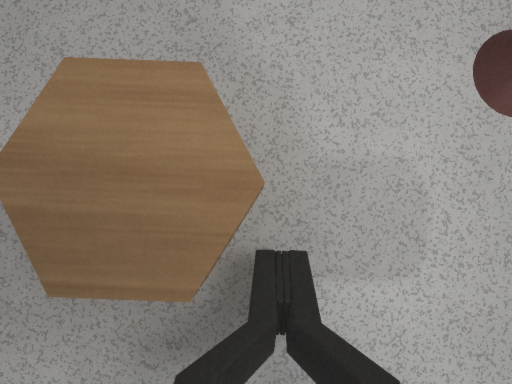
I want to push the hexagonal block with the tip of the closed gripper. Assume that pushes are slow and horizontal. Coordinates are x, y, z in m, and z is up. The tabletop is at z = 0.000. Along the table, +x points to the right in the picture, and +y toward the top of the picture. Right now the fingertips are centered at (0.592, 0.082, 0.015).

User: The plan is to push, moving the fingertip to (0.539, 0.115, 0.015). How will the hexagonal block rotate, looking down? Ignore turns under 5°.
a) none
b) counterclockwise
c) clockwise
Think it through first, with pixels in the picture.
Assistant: The push goes from (279, 269) to (144, 183).
In the picture, it goes mostly left.
The center of mass is at (145, 182). Projected to the push's height, it's at (149, 183).
The push's line passes through the center of mass.
Pushing left, through the center of mass, slides it with almost no turn.
Answer: a

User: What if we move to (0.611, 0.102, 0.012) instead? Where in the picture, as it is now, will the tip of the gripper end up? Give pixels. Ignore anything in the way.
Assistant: (326, 216)

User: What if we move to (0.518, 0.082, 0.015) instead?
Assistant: (88, 269)
